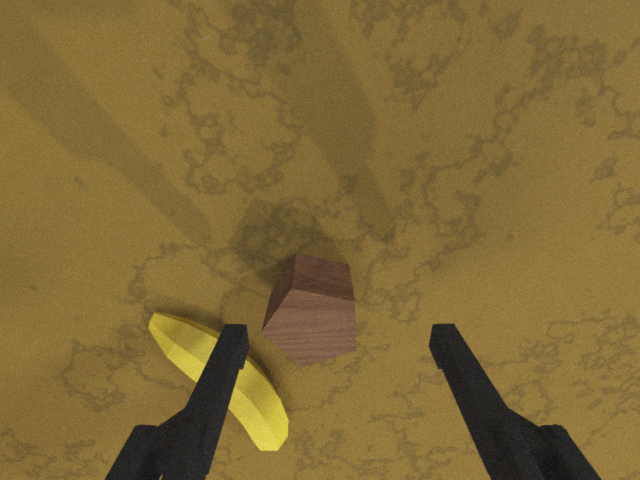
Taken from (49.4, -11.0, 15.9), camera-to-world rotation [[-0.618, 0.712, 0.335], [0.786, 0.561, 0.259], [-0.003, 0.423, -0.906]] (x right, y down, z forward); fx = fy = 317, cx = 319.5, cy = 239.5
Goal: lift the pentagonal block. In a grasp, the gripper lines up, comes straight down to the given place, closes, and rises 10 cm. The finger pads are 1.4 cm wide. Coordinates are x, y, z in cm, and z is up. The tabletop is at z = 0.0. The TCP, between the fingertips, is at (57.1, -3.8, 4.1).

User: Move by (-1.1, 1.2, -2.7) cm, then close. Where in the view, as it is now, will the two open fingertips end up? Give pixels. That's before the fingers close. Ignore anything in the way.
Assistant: (287, 300) and (444, 300)

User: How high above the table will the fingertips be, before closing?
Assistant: 1.3 cm

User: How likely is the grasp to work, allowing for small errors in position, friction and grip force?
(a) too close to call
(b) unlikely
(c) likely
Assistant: b

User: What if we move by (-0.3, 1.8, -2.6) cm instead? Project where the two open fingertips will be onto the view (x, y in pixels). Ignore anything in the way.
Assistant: (288, 316) and (442, 316)

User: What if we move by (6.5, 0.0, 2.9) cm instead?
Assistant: (159, 463) and (347, 463)

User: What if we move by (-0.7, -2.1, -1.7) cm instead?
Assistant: (228, 283) and (402, 283)

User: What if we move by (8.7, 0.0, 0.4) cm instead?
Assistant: (162, 434) and (318, 434)

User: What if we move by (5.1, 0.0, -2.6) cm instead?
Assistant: (211, 357) and (355, 356)
